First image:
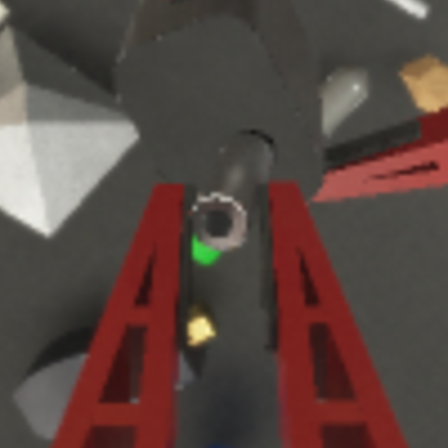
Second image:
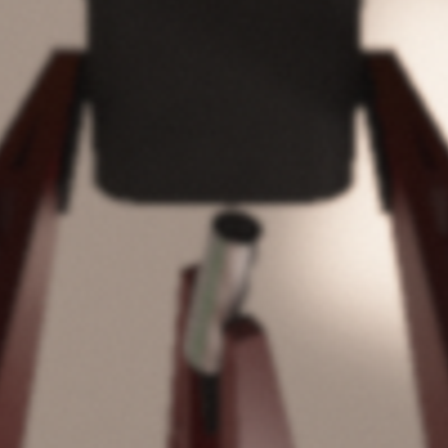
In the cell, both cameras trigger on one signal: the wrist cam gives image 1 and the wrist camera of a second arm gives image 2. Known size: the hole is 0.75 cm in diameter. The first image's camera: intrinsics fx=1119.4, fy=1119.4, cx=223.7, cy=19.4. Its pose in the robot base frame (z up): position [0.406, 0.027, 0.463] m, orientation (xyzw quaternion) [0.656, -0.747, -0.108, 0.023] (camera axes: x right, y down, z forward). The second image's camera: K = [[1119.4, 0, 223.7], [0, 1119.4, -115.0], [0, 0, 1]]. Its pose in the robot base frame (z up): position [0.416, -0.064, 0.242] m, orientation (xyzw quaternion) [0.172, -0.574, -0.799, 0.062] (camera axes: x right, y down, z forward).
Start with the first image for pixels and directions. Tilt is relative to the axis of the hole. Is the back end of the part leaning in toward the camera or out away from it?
toward

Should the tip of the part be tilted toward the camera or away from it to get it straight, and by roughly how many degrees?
Toward the camera, 7°

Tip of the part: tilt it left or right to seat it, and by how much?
Left by 8°

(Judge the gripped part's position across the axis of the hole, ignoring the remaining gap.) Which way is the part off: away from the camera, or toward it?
toward

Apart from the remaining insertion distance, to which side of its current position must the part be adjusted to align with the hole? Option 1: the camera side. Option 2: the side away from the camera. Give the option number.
2
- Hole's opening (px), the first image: (250, 153)
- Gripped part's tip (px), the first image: (247, 157)
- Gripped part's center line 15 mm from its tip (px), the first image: (226, 203)
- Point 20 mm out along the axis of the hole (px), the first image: (245, 233)
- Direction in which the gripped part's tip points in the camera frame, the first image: [0.18, -0.26, 0.95]
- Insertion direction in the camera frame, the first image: [0.05, -0.38, 0.92]
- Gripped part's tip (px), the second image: (236, 226)
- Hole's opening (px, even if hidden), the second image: (266, 163)
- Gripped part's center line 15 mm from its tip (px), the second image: (216, 318)
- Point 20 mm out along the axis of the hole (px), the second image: (264, 297)
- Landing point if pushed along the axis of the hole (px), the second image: (237, 171)
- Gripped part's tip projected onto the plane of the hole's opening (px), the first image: (249, 128)

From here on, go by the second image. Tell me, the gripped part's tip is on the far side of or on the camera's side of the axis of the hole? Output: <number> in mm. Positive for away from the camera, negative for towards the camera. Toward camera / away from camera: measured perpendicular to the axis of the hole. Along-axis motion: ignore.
-1.7

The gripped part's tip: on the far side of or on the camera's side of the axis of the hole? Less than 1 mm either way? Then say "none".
Camera's side
